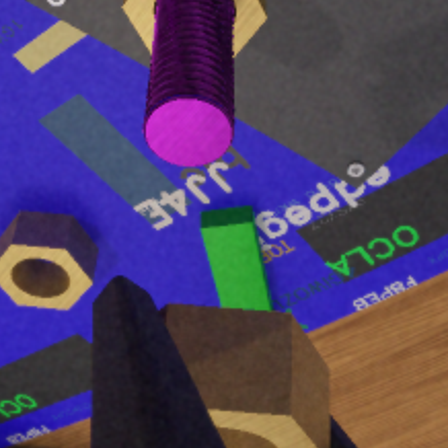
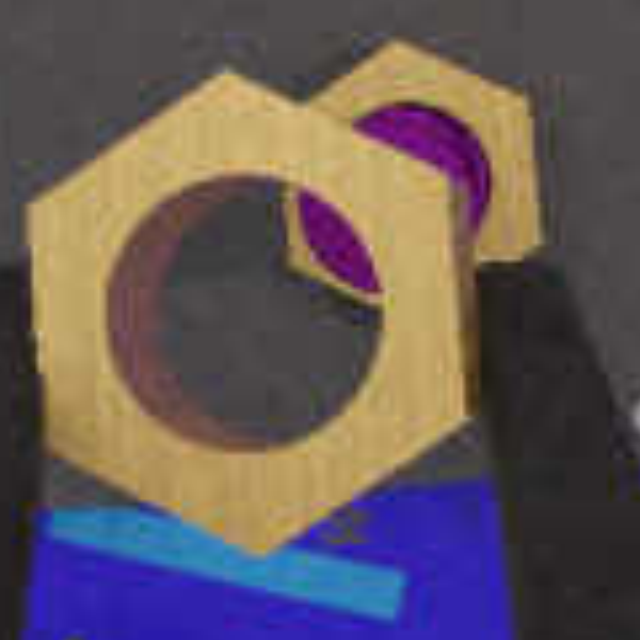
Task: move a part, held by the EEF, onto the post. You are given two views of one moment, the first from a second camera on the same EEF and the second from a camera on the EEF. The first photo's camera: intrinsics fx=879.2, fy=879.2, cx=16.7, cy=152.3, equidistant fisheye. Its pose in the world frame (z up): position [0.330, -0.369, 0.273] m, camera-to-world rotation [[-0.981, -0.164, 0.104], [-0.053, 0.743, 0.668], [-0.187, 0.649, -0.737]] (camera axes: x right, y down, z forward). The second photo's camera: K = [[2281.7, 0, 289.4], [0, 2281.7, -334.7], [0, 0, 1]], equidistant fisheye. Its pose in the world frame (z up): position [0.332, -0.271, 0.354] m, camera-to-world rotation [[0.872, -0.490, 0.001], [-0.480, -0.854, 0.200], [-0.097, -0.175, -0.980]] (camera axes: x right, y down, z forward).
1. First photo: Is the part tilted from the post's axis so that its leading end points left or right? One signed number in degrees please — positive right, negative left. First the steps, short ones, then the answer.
Leading end at [218, 358]
10 mm back along its center line: [213, 428]
If it were straight, that would be at [214, 423]
The difference has a component of 0.5 px left
At about 8.07 px/mm, that's 0.5 / 8.07 = 0.1 mm
Its back end leans asin(0.1 / 10) = 1° that way, so its leading end points right
=> 1

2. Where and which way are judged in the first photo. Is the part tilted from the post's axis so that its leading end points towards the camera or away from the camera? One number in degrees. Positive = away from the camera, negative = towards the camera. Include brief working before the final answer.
Leading end at [218, 358]
10 mm back along its center line: [213, 428]
If it were straight, that would be at [214, 423]
The difference has a component of 5.6 px away from the camera
At about 4.26 px/mm, that's 5.6 / 4.26 = 1.3 mm
Its back end leans asin(1.3 / 10) = 7° that way, so its leading end points towards the camera
=> -7

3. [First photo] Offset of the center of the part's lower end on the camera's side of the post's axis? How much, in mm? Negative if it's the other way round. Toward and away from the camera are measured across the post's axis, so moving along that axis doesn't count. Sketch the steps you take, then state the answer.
Leading end at [218, 358], post at [188, 133]
Gap along the axis ≈ 46.1 mm
Pushed straight on, it lands at [225, 132]
Its miss has a component of 3.0 px towards the camera
Scale that way ≈ 4.64 px/mm
Offset = 3.0 / 4.64 = 0.6 mm
=> 0.6
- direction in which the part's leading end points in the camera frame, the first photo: [0.18, -0.74, 0.65]
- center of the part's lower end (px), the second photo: [282, 314]
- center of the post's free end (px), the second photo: [388, 206]
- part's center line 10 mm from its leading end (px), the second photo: [253, 313]
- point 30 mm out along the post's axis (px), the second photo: [365, 231]
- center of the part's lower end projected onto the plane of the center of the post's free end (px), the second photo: [336, 256]
